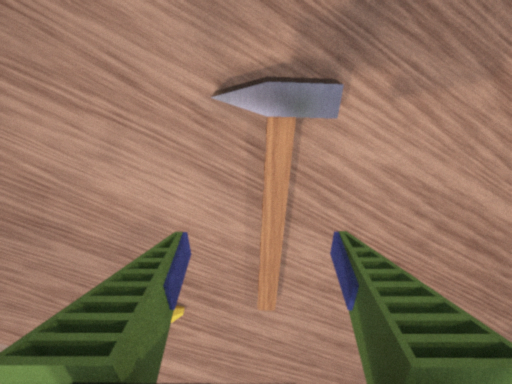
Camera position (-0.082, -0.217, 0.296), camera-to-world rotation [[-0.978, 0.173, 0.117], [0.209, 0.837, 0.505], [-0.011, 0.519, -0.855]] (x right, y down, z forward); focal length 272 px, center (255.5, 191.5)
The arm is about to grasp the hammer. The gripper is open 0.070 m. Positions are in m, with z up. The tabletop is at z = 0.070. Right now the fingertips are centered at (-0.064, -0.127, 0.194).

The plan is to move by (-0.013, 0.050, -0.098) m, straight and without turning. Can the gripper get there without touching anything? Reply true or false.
true

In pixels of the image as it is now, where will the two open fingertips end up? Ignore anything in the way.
(246, 208) and (325, 207)

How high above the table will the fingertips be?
0.026 m
